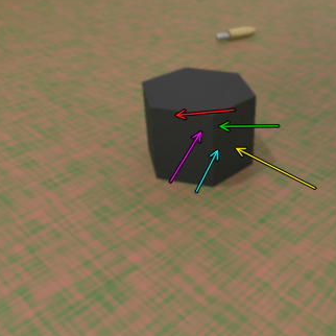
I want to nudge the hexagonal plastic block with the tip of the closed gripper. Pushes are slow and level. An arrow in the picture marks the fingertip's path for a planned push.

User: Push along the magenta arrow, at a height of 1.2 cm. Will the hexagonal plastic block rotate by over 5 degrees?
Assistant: No.
